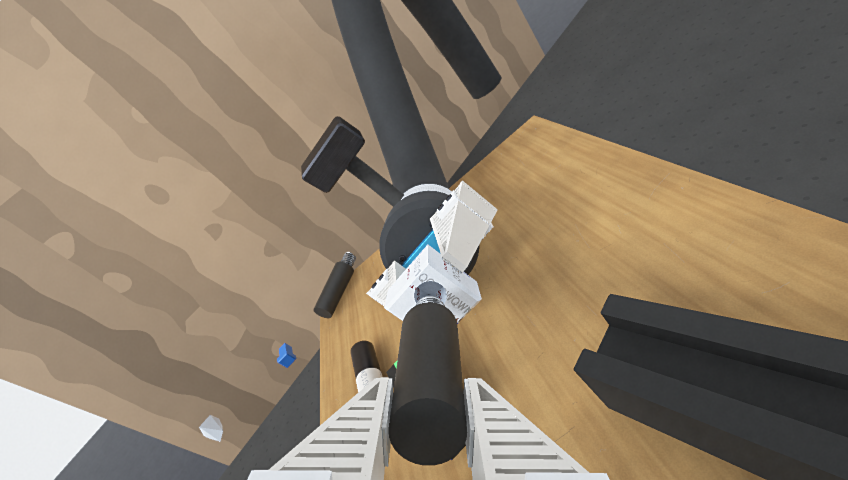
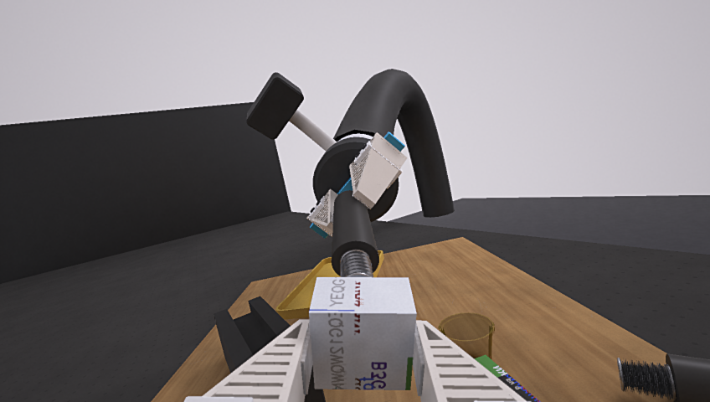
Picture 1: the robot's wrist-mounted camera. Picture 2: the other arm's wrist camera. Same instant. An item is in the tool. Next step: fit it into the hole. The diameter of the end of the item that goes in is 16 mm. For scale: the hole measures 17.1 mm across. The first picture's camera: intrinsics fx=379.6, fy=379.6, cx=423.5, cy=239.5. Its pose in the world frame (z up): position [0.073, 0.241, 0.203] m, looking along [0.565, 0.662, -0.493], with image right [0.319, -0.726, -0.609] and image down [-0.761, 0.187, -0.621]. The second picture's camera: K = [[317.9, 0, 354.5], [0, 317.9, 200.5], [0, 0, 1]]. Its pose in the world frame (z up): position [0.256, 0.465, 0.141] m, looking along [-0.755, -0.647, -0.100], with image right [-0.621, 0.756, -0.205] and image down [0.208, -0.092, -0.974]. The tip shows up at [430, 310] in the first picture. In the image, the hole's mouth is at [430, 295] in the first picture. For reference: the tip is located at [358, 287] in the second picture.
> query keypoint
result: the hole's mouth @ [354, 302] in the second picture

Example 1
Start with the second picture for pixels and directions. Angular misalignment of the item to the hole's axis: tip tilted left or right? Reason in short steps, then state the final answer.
Tip at [358, 287]
50 mm back along its center line: [352, 230]
If it were straight, that would be at [359, 236]
The difference has a component of 7.0 px left
At about 1.67 px/mm, that's 7.0 / 1.67 = 4.2 mm
Its tail end leans asin(4.2 / 50) = 5° that way, so its tip points right
Answer: Right

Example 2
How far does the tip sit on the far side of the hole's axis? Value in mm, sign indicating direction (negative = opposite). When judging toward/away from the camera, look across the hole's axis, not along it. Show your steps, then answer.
The second picture: tip at [358, 287], hole at [354, 302]
The first picture: tip at [430, 310], hole at [430, 295]
Let g be the gap along the axis, d the offset away from the second picture's camera, and s the offset to the right in the second picture
s ≈ 1.5 mm
In the second picture it looks 6.6 mm out along the axis: 0.63 g - 0.78 d + 0.01 s = 6.6
In the first picture it looks 7.0 mm out along the axis: 0.47 g + 0.55 d + 0.69 s = 7.0
Solving: g = 11.6 mm, d = 0.9 mm
Answer: 0.9

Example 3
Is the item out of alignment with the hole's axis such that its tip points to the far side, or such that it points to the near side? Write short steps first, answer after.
Tip at [358, 287]
50 mm back along its center line: [352, 230]
If it were straight, that would be at [359, 236]
The difference has a component of 6.1 px to the near side
At about 1.49 px/mm, that's 6.1 / 1.49 = 4.1 mm
Its tail end leans asin(4.1 / 50) = 5° that way, so its tip points to the far side
Answer: Far side
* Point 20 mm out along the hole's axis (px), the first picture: [430, 316]
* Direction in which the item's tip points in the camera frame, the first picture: [0.02, -0.23, 0.97]
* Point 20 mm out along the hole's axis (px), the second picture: [355, 274]
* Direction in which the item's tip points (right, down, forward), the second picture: [0.06, 0.44, -0.90]
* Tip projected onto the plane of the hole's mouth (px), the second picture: [357, 304]
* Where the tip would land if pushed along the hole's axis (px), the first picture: [429, 298]

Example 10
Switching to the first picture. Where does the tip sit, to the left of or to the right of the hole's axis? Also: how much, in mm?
0.2 mm left
